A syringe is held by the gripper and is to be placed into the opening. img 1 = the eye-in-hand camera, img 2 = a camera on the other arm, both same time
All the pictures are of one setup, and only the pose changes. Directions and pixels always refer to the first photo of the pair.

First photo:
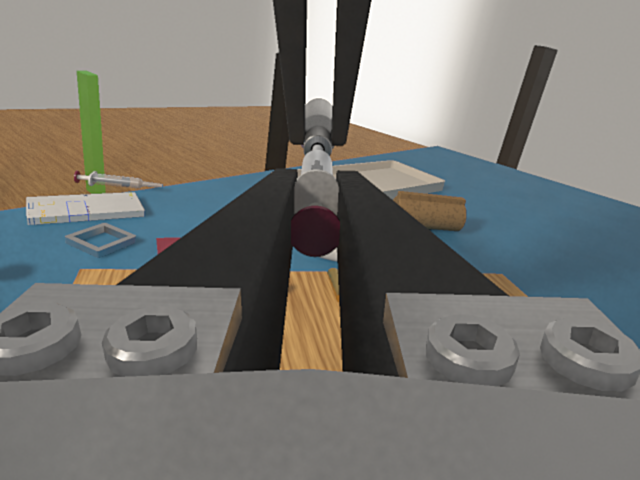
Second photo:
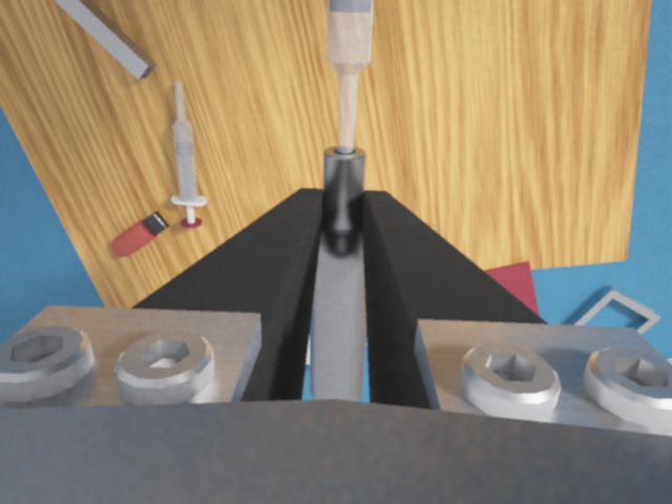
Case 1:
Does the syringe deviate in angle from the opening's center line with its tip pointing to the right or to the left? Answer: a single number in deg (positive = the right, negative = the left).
0
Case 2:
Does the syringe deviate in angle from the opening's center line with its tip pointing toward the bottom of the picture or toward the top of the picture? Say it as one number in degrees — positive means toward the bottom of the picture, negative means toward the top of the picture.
0
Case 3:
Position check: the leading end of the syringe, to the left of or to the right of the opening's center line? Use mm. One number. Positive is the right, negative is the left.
0.0
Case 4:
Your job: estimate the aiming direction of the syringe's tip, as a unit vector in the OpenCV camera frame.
[0.00, -0.42, 0.91]

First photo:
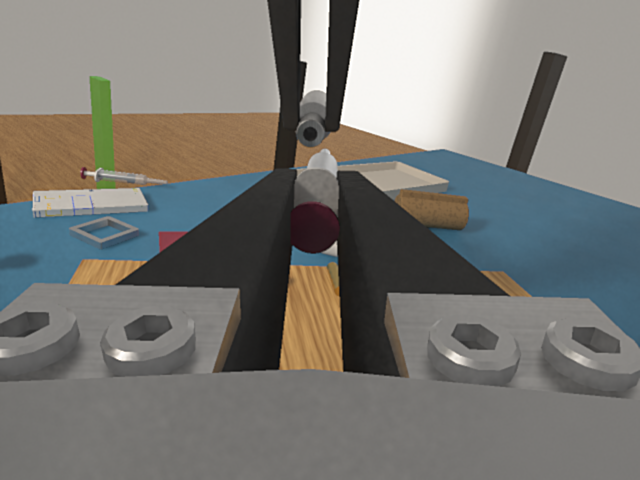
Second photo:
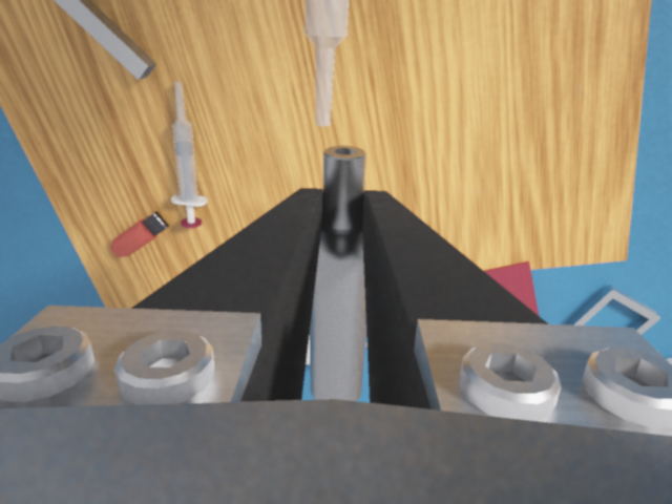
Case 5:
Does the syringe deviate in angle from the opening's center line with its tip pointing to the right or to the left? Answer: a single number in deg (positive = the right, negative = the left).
1
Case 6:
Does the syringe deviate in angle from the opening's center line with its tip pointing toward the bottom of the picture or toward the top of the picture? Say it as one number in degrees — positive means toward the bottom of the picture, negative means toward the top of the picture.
1
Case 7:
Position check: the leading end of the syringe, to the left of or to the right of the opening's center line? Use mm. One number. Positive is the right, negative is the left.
6.1
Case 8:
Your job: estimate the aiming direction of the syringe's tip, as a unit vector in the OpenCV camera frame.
[0.05, -0.39, 0.92]
